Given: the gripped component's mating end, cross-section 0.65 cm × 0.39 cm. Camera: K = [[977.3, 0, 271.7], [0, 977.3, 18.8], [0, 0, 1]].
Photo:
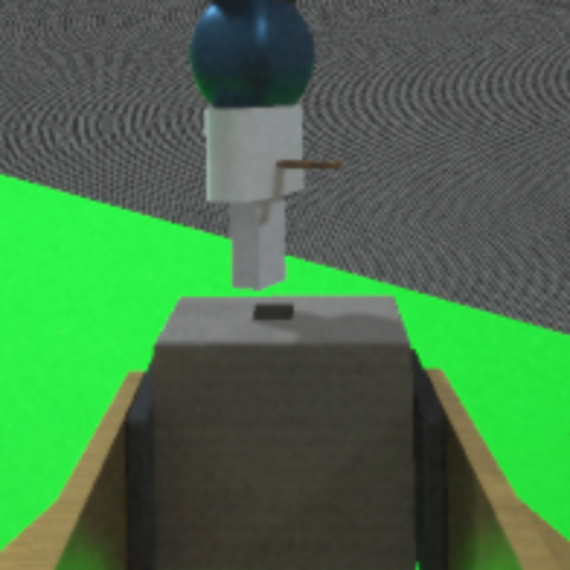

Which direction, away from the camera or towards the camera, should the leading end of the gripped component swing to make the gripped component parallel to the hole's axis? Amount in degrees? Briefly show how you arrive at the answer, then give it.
If it were straight, the gripped component would be seen about 77° from end-on
It's seen about 78° from end-on
Its rear end leans 78 - 77 = 1° away from the camera, so its leading end points towards the camera
So: away, 1°
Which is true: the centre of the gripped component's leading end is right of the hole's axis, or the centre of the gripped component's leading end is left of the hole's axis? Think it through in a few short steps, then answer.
Leading end at [259, 284], hole at [273, 311]
Gap along the axis ≈ 3.3 mm
Pushed straight in, it lands at [259, 311]
Its miss has a component of 13.8 px left
Scale that way ≈ 8.2 px/mm
Offset = 13.8 / 8.2 = 1.7 mm
So: left
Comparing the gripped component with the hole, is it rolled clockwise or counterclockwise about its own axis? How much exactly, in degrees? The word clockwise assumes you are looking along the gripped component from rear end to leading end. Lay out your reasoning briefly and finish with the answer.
Across its leading end, its midline runs from [245, 283] to [273, 285]
Matched to the hole, that would run from [243, 284] to [275, 284]
So it's rolled about 27° clockwise
So: clockwise, 27°
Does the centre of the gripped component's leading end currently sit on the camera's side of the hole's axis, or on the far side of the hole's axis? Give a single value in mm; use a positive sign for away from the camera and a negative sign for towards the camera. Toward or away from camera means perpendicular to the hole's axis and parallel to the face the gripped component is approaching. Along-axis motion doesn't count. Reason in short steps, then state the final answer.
Leading end at [259, 284], hole at [273, 311]
Gap along the axis ≈ 3.3 mm
Pushed straight in, it lands at [259, 311]
Its miss has a component of 0.1 px away from the camera
Scale that way ≈ 2.13 px/mm
Offset = 0.1 / 2.13 = 0.0 mm
So: 0.0
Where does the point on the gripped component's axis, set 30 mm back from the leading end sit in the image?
[253, 38]
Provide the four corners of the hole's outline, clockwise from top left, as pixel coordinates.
[255, 304], [293, 304], [292, 320], [251, 320]
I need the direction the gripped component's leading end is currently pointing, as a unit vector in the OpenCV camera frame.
[0.02, 1.00, -0.06]
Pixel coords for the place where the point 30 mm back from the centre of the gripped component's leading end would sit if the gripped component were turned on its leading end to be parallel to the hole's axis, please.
[256, 38]
